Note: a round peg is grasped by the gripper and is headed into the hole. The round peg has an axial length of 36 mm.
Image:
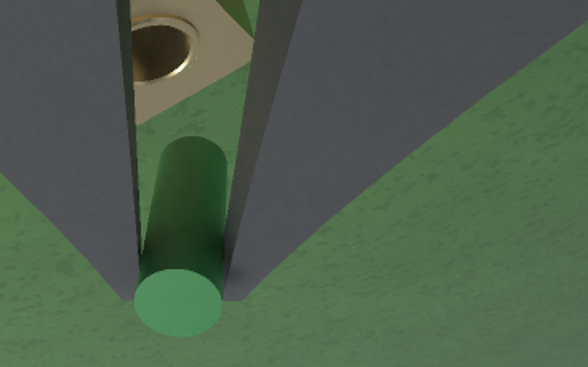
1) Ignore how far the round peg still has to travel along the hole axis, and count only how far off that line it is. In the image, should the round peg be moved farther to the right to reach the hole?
No

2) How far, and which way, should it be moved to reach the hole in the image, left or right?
2.7 mm left

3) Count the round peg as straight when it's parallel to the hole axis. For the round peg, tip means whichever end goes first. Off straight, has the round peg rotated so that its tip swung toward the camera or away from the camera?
Away from the camera

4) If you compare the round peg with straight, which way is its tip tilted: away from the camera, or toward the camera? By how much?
Away from the camera, 33 degrees

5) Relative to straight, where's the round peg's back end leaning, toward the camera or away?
It's leaning toward the camera.

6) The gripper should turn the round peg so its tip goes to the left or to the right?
So the tip goes to the left.

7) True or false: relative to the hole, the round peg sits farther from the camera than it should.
True
